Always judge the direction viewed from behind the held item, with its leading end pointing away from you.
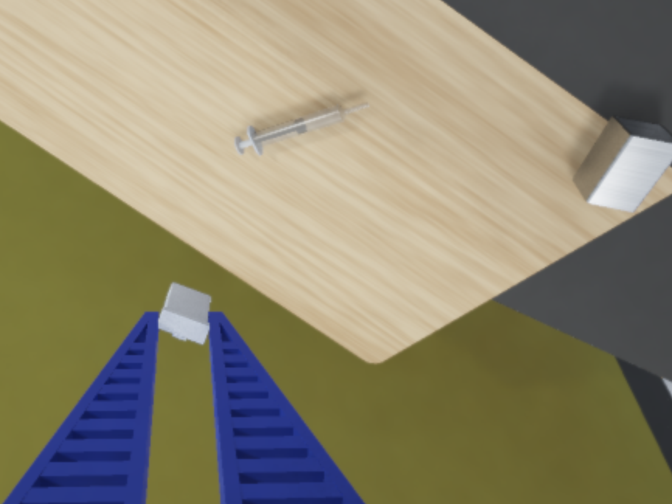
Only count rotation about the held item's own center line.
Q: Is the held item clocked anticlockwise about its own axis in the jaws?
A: No
